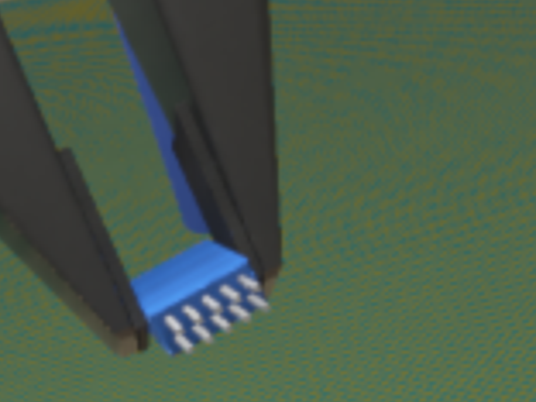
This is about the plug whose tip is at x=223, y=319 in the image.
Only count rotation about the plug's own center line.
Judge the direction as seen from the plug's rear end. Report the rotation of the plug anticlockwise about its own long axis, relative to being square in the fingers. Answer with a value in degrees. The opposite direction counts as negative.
-6.8
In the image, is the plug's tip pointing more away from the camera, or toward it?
Toward
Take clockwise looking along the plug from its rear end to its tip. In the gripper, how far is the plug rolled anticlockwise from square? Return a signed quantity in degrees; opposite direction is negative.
-6.8
